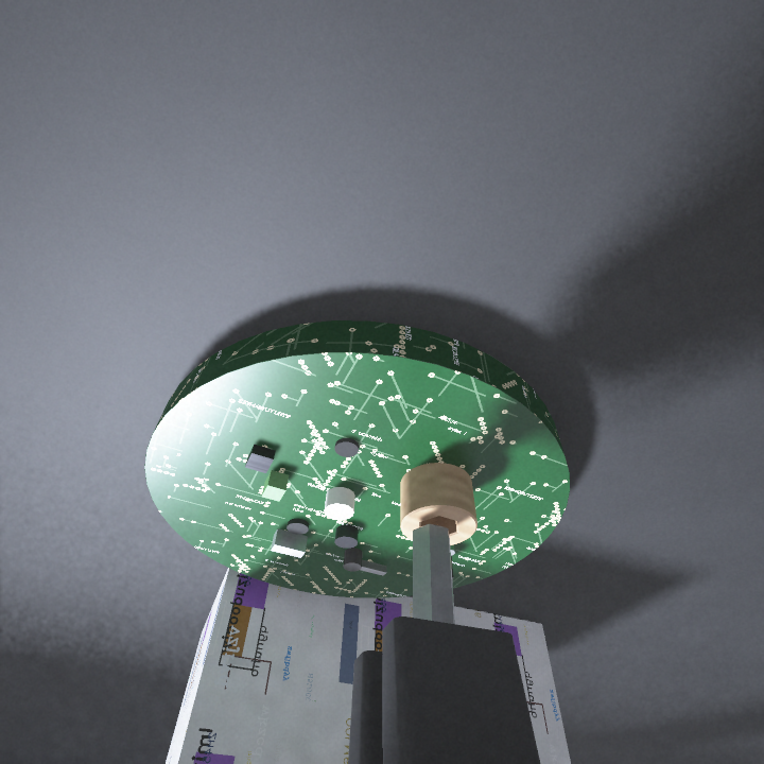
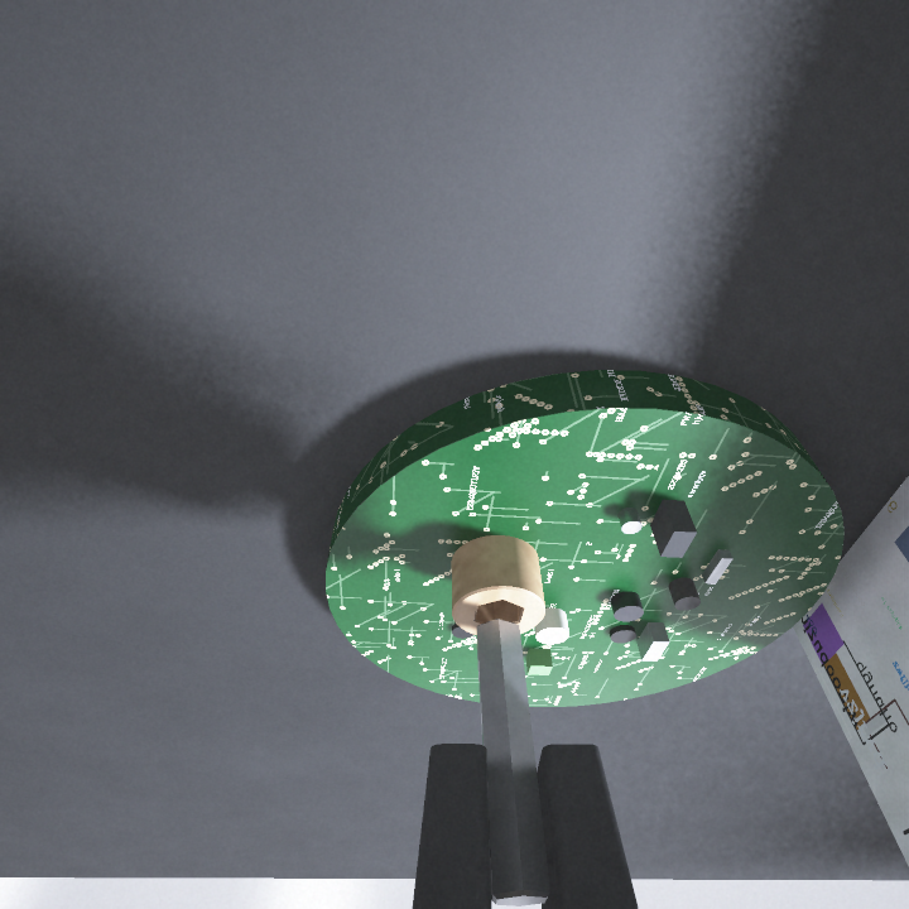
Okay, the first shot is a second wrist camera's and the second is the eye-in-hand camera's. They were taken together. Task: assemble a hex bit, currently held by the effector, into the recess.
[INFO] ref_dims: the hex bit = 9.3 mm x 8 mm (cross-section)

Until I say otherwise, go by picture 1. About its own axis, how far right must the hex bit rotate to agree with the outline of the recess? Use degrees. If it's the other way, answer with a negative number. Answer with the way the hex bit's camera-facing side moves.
+5.9
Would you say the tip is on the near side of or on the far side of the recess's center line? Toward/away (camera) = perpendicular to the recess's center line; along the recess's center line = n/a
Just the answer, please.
Near side
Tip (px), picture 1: (431, 532)
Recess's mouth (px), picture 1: (439, 528)
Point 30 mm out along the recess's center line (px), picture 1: (448, 670)
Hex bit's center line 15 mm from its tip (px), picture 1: (433, 598)
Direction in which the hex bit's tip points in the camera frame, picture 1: [0.04, -0.69, 0.72]
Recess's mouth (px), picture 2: (498, 614)
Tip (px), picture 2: (497, 629)
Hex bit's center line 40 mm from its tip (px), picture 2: (519, 885)
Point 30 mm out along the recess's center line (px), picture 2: (511, 787)
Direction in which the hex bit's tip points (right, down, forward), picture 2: [-0.03, -0.69, 0.72]
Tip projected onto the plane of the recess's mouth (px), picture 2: (496, 620)
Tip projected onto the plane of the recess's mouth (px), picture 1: (430, 525)
